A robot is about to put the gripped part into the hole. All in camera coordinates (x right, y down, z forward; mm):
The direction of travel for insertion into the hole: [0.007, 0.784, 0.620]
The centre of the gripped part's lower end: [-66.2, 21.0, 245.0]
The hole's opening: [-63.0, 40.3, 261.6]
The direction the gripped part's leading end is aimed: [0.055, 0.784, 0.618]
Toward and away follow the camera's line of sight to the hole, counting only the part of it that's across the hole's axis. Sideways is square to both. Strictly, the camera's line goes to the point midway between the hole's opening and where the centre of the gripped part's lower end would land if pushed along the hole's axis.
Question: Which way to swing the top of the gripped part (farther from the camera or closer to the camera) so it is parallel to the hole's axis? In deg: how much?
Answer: 1° closer

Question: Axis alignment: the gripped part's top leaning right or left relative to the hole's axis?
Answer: Left

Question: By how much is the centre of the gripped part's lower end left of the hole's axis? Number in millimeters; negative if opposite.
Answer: 3.2
